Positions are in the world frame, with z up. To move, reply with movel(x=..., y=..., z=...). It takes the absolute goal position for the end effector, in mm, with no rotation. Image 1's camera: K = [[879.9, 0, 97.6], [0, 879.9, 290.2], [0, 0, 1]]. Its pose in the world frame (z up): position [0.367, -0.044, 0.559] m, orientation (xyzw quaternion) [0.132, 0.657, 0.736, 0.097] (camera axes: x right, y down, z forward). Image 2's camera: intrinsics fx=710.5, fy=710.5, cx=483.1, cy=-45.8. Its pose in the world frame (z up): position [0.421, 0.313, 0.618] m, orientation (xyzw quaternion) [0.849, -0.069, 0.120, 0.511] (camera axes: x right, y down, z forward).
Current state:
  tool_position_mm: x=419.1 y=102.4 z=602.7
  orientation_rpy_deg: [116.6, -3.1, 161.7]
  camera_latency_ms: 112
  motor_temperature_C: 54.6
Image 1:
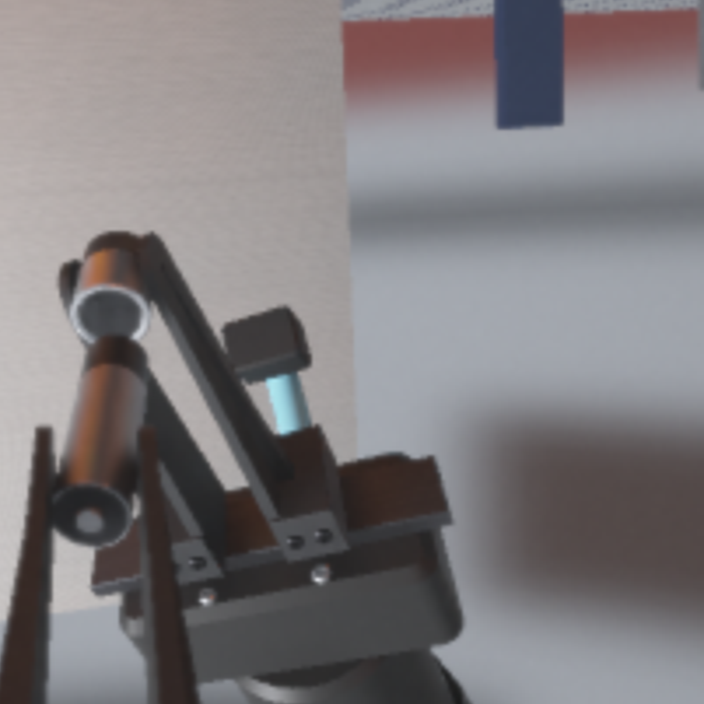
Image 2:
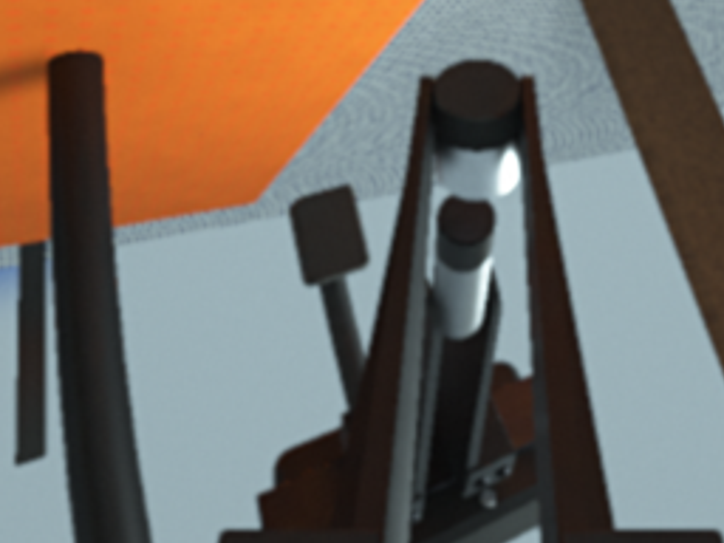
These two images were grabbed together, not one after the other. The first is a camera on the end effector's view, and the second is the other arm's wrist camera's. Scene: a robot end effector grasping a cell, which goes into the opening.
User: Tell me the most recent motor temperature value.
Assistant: 54.6 C
